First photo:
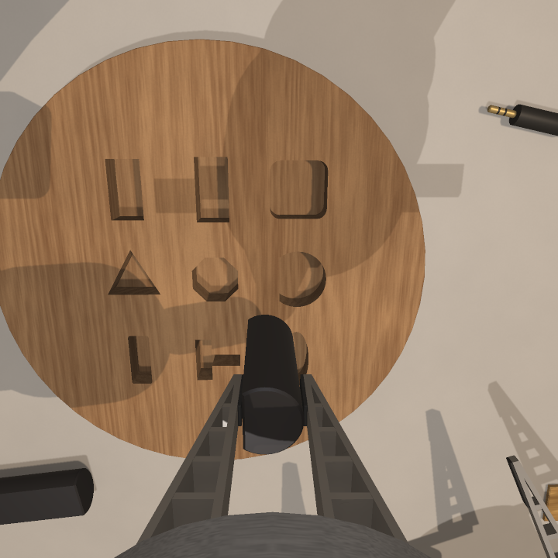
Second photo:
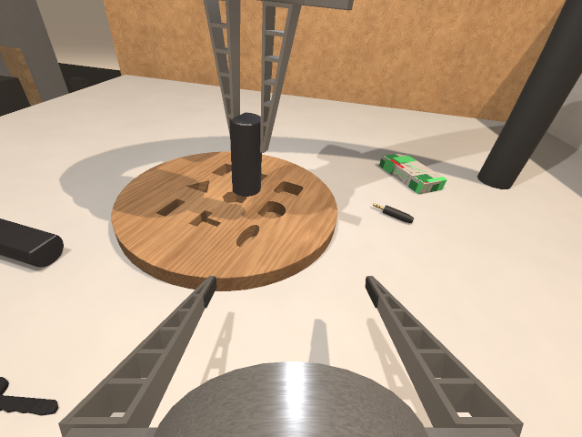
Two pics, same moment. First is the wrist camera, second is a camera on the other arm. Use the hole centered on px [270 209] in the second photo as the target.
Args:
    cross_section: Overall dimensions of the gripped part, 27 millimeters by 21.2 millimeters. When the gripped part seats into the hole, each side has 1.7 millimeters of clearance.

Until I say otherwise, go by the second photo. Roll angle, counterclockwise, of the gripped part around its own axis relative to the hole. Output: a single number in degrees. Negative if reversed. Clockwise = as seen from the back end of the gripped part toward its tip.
0
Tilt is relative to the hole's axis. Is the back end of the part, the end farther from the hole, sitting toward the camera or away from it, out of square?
Toward the camera
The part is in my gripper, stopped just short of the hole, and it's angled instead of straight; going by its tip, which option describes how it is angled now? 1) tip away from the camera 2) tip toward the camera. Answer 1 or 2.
1
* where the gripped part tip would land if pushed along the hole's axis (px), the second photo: [246, 215]
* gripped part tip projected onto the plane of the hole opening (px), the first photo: [265, 317]
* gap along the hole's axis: 30 mm
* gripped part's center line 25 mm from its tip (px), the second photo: [246, 164]
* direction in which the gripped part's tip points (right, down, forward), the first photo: [-0.02, -0.31, 0.95]
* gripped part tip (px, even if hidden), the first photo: [264, 340]
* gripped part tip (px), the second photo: [246, 188]
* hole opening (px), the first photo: [297, 279]
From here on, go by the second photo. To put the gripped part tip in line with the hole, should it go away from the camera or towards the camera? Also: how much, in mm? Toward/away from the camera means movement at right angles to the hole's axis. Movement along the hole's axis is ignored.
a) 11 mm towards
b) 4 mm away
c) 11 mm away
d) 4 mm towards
c
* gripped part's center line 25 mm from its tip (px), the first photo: [264, 365]
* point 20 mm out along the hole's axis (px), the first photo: [299, 291]
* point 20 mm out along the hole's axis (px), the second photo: [271, 192]
